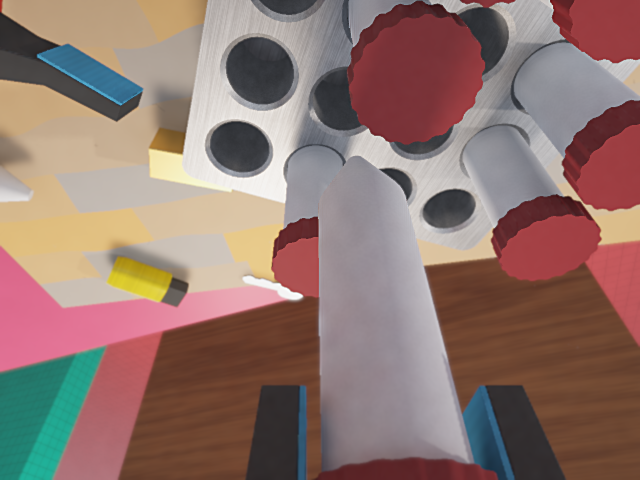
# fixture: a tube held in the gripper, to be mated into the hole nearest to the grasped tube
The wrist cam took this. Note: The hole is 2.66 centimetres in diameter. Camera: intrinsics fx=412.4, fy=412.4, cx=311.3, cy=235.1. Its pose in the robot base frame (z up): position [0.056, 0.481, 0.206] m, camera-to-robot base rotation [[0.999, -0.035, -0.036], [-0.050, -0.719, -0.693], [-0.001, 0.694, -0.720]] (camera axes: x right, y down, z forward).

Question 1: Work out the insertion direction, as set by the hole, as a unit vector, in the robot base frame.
[0.00, 0.00, -1.00]
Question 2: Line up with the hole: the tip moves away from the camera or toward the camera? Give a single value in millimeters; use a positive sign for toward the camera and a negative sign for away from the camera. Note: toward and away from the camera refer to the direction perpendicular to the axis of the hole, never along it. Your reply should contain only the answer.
1.7
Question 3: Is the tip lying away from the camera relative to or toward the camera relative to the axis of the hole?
away
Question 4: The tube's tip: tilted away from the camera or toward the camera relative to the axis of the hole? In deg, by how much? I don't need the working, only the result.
0°
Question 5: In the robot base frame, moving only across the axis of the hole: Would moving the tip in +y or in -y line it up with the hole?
+y
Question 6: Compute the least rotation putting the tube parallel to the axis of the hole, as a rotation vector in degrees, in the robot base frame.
[0, 0, 0]
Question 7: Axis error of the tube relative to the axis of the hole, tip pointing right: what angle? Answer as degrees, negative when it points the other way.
0
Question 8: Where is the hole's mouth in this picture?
(345,103)
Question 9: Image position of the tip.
(356,163)
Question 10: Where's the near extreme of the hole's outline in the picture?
(341,71)
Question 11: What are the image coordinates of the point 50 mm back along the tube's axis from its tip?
(370,276)
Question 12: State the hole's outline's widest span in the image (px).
66 px
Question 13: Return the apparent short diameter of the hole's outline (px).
61 px
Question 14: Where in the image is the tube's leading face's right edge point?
(365,162)
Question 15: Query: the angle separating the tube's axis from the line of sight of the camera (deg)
34°
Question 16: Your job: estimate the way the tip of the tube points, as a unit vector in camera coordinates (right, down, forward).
[0.00, -0.69, 0.72]
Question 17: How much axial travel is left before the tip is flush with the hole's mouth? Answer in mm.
40.6 mm
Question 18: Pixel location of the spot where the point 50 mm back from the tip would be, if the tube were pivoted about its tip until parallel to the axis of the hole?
(371,276)
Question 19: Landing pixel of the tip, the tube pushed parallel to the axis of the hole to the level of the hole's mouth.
(348,107)
